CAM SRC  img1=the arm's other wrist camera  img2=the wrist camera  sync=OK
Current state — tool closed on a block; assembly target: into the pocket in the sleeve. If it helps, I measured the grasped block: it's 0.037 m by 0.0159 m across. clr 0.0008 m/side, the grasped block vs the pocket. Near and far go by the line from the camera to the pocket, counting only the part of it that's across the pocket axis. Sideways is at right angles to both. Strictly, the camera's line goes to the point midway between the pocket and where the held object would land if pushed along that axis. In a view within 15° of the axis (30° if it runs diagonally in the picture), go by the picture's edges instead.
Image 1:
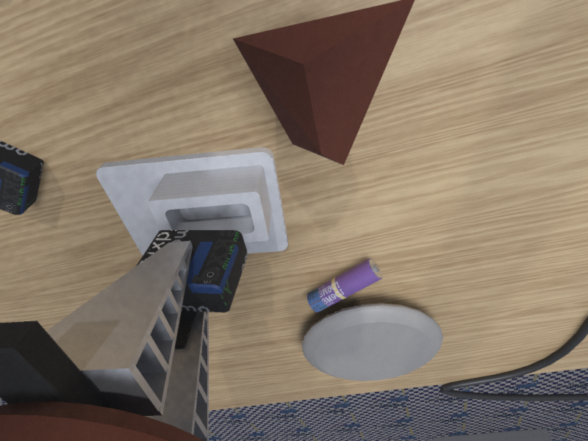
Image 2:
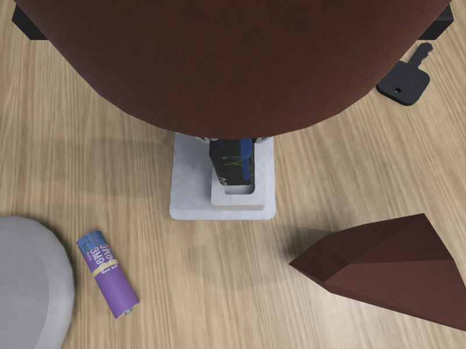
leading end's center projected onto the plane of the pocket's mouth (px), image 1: [210, 221]
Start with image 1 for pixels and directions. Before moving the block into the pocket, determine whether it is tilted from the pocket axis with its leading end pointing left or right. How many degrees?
right, 6 deg
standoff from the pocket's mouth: 13.9 mm
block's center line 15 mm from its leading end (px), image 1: [190, 269]
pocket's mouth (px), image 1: [210, 221]
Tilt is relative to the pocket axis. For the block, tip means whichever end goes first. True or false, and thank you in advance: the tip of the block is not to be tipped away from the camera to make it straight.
False
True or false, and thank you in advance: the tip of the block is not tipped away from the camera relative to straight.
True
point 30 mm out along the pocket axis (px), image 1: [194, 271]
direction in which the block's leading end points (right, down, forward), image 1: [0.14, -0.65, 0.75]
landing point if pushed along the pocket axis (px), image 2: [238, 159]
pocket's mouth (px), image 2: [238, 159]
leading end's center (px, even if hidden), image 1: [203, 242]
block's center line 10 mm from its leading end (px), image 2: [234, 140]
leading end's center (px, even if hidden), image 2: [236, 150]
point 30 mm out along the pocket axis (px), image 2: [233, 137]
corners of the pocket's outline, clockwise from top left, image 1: [162, 210], [248, 203], [255, 232], [176, 238]
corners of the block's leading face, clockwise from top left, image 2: [222, 121], [250, 120], [251, 184], [220, 184]
